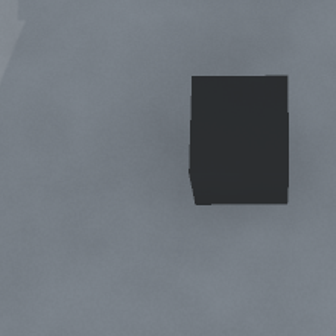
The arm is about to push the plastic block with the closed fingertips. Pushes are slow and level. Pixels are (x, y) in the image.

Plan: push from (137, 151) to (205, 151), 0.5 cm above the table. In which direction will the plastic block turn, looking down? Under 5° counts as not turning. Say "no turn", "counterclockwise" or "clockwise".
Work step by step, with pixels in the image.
In the image, it goes mostly right.
The center of mass is at (240, 141). Projected to the push's height, it's at (241, 151).
The push's line passes through the center of mass.
Pushing right, through the center of mass, slides it with almost no turn.
Answer: no turn
